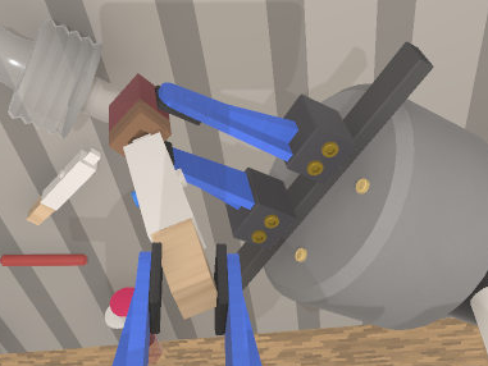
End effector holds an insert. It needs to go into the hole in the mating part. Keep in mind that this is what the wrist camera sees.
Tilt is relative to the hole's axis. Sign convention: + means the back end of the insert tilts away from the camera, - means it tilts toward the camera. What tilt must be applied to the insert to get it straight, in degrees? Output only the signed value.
+7
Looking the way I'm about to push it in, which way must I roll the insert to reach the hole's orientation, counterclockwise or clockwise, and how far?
Counterclockwise, 30°.
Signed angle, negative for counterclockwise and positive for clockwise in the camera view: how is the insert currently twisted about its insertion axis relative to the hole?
30°
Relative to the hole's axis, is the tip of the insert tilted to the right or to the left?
Left
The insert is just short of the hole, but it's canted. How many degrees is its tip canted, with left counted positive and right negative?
+7°
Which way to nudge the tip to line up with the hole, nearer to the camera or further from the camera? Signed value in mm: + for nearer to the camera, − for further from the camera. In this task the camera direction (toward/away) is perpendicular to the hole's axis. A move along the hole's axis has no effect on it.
-4
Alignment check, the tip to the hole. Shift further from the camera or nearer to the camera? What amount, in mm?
Further, 4 mm
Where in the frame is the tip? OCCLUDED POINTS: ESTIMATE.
[143, 142]
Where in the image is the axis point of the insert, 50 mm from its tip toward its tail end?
[178, 244]
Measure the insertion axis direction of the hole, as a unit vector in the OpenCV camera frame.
[-0.09, -0.67, 0.74]
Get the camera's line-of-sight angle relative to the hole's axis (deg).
33 deg
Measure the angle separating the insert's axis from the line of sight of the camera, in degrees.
27 deg
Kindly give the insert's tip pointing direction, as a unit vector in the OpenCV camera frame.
[-0.21, -0.56, 0.80]
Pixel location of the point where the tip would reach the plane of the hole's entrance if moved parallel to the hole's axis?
[142, 128]
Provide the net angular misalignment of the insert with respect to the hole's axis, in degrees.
10 deg
